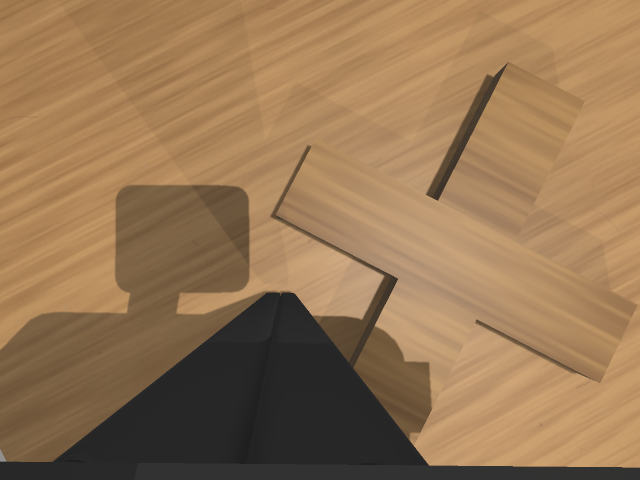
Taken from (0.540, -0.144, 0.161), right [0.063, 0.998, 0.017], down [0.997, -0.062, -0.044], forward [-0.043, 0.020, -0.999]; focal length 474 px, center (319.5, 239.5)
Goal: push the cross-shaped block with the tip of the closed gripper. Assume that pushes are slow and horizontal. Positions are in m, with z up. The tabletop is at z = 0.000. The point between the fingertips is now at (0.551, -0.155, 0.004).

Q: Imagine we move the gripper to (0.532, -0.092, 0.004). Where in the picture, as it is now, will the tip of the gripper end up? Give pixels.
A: (465, 228)

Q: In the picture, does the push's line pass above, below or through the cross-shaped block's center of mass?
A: Above it

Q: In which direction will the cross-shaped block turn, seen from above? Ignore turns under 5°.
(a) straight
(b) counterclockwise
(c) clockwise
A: c

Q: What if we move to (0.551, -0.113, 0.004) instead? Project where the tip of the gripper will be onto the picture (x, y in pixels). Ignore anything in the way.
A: (407, 289)
